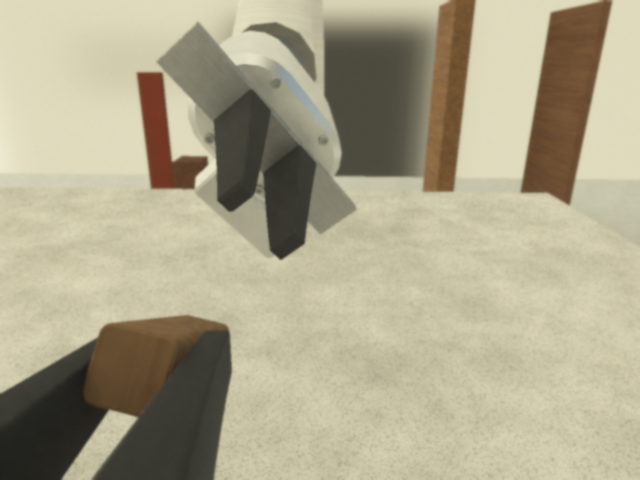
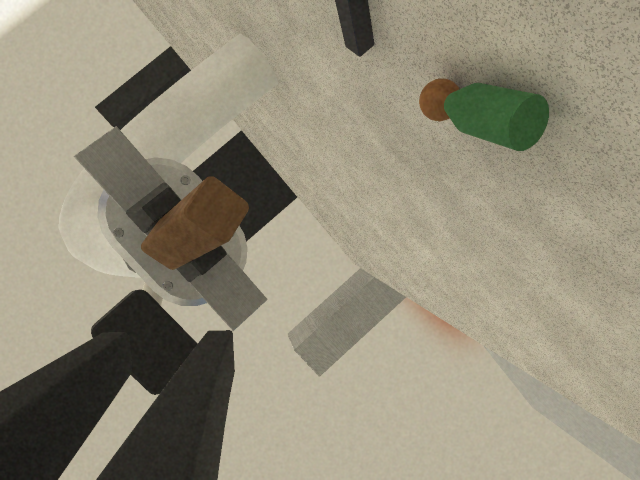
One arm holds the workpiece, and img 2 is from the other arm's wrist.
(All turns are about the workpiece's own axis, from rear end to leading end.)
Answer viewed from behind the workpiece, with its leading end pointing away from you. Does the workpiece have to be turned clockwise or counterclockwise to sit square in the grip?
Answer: Counterclockwise

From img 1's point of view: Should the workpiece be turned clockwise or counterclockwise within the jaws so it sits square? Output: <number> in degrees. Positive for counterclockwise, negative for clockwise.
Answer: 14

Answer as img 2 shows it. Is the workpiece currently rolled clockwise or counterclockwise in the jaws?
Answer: Counterclockwise
